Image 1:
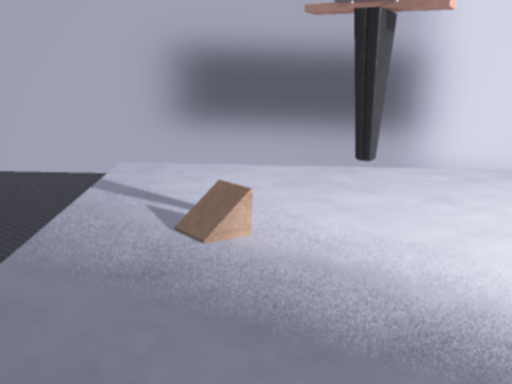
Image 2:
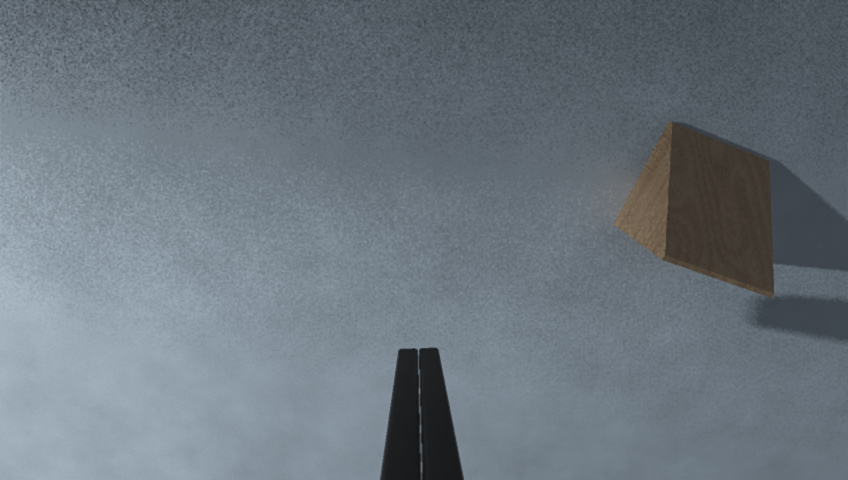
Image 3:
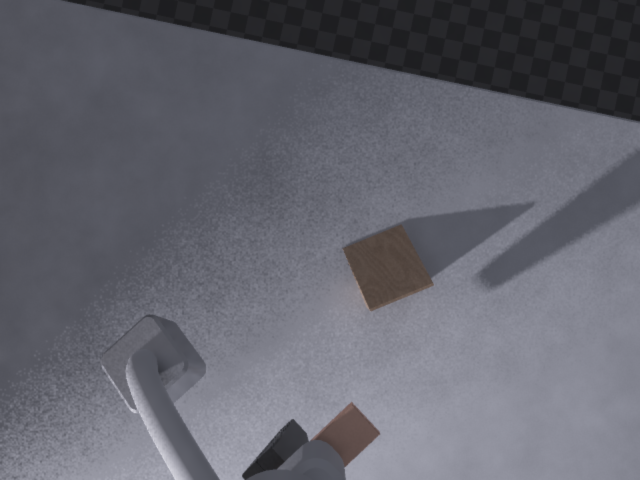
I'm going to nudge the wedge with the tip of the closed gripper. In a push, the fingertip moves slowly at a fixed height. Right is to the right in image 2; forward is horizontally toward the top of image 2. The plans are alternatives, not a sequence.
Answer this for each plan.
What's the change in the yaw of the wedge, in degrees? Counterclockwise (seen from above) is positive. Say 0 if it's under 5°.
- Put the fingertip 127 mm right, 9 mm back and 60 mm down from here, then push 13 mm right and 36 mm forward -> 50
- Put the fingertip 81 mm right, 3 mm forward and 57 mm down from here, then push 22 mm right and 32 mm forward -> -41
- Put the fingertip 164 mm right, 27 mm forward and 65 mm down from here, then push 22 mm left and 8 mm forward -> 15
